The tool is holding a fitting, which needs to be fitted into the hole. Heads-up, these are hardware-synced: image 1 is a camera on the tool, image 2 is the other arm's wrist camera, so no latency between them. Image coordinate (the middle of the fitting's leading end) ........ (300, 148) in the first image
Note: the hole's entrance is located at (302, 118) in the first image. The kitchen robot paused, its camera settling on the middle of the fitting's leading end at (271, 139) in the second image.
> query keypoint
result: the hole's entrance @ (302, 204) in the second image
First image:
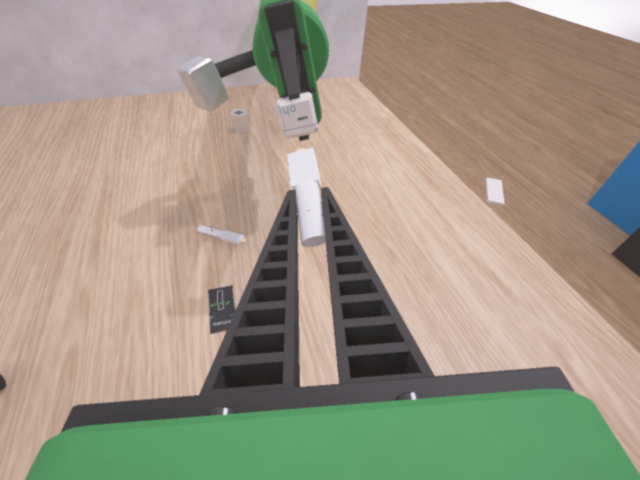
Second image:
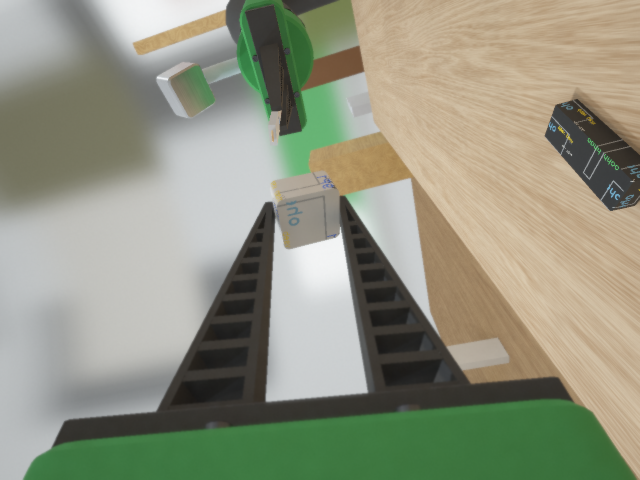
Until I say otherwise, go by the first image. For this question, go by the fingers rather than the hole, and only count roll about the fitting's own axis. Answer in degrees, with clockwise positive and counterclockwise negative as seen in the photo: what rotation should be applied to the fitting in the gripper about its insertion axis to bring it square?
+9°
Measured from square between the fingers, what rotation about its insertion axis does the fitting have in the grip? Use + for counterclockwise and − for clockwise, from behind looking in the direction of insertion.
9°
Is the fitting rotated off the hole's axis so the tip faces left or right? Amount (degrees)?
left, 4°
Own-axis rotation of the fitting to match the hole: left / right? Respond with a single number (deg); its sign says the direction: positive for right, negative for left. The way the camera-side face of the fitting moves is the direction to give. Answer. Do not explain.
3
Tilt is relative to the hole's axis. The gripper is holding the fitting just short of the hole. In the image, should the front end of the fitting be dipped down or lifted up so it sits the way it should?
down
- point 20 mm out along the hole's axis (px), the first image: (302, 125)
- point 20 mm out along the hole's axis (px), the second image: (291, 181)
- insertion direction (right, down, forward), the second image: [0.30, 0.62, -0.72]
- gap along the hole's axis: 65 mm
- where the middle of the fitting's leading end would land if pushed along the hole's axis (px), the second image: (301, 201)
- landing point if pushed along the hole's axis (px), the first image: (300, 118)
